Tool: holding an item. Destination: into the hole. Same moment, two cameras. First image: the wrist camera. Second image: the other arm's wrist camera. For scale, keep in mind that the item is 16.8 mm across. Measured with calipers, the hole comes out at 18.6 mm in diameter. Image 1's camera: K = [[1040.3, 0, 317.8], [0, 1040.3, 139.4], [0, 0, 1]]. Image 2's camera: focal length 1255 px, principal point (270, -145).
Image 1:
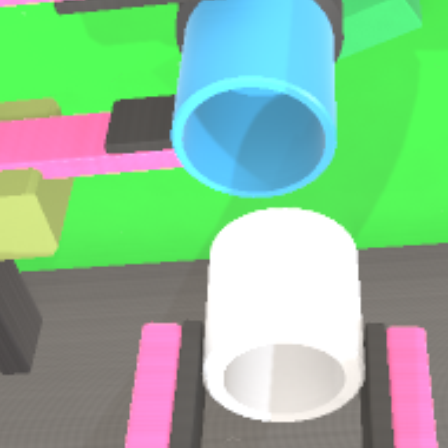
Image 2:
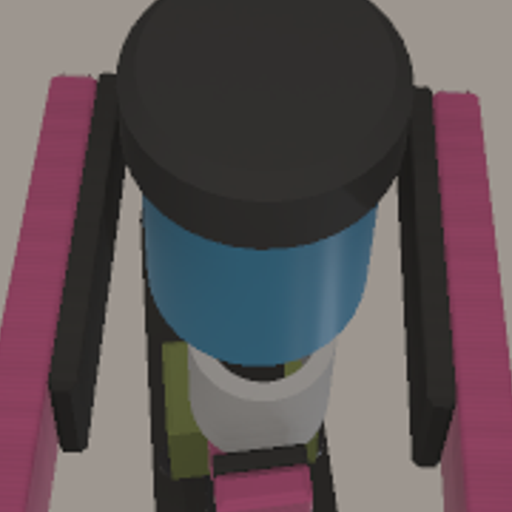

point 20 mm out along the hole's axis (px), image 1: (247, 260)
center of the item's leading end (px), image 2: (262, 326)
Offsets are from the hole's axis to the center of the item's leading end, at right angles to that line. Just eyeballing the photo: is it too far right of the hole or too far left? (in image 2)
It's too far right.
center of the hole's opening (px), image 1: (254, 142)
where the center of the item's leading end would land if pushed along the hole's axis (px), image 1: (286, 134)
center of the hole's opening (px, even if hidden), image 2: (257, 261)
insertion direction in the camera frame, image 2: [0.03, -0.75, -0.66]
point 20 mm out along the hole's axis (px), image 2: (253, 359)
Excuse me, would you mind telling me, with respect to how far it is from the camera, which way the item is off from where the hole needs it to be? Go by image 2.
Too far from the camera
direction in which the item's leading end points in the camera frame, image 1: [-0.03, -0.68, 0.73]
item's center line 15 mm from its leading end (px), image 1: (284, 369)
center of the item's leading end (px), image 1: (283, 258)
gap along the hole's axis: 20.9 mm
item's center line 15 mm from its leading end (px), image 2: (259, 386)
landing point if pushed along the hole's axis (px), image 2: (267, 222)
